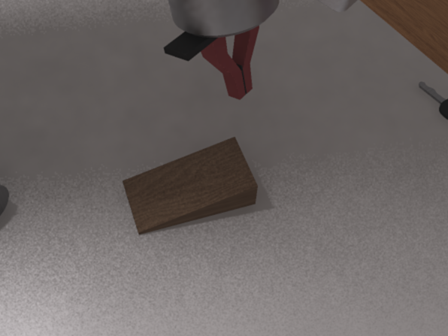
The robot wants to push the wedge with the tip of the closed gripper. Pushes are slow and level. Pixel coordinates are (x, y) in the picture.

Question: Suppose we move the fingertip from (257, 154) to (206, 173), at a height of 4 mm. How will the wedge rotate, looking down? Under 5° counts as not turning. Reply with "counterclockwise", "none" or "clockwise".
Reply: counterclockwise
